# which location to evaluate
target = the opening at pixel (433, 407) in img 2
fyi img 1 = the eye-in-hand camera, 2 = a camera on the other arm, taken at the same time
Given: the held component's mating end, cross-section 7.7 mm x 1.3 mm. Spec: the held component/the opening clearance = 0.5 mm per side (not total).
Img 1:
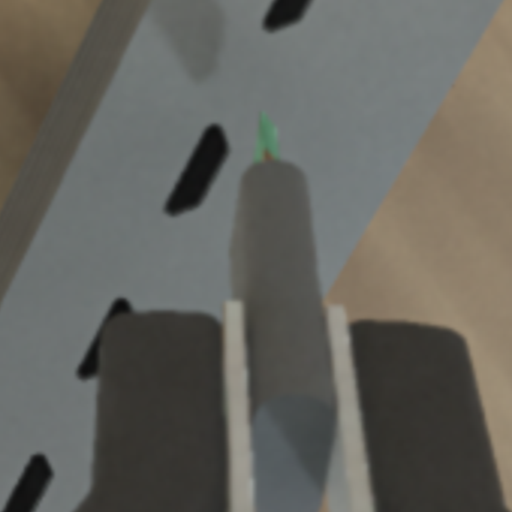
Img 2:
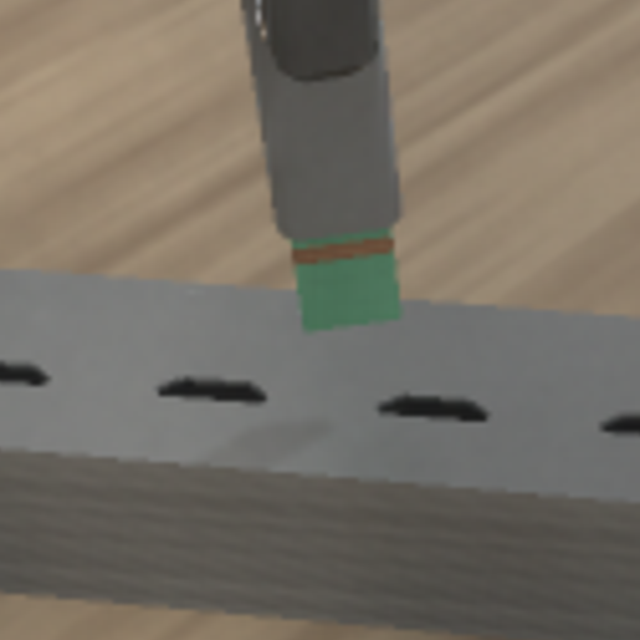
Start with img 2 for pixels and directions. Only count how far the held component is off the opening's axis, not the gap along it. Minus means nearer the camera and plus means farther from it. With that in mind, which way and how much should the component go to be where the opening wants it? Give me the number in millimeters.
-3 mm

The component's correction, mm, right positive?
6 mm

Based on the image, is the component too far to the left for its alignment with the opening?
Yes

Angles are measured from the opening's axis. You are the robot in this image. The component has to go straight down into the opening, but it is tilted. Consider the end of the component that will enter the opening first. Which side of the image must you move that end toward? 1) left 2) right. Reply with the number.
1

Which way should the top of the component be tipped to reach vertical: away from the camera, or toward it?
away

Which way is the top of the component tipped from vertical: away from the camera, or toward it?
toward

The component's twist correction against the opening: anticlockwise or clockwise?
The twist correction is clockwise.

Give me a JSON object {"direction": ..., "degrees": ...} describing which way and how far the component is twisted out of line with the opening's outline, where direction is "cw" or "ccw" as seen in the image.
{"direction": "ccw", "degrees": 17.8}
